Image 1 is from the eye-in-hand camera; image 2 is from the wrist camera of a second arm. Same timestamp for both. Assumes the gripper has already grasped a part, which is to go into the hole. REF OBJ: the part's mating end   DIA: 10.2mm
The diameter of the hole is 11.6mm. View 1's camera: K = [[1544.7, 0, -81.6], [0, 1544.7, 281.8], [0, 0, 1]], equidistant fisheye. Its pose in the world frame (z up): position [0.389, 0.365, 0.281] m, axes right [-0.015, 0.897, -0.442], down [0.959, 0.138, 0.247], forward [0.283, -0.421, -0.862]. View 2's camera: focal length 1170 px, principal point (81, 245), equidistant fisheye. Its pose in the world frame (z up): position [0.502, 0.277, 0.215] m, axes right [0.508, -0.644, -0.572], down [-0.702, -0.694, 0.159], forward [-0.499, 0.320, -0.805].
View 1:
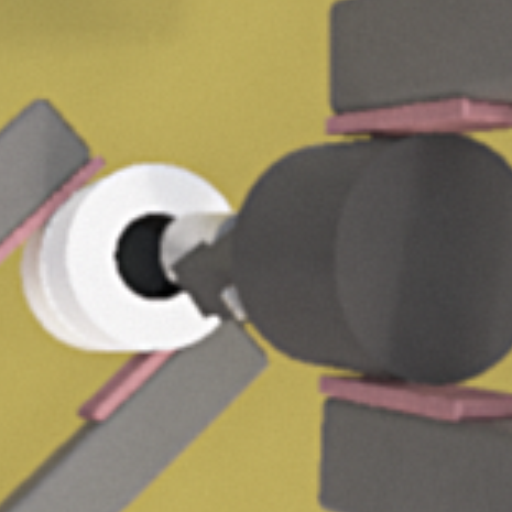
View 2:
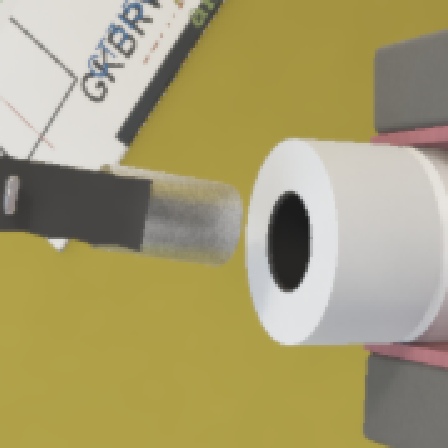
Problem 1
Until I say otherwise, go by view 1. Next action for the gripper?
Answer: Swing the part's tail end 6 degrees up in the image and 4 degrees toward the camera, pivoting on its leading end. Shift the part 3.0 mm toward the camera. Then guide it straight in.
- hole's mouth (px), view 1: (157, 256)
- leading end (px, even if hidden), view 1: (195, 250)
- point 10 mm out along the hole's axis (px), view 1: (180, 251)
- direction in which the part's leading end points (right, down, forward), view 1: [-0.23, -0.03, 0.97]
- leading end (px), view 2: (225, 225)
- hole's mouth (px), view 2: (288, 241)
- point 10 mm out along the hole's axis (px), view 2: (213, 240)
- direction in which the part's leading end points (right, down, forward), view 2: [0.95, 0.14, 0.28]
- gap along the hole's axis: 7.5 mm
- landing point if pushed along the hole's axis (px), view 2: (280, 227)
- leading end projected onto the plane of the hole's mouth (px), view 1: (177, 254)
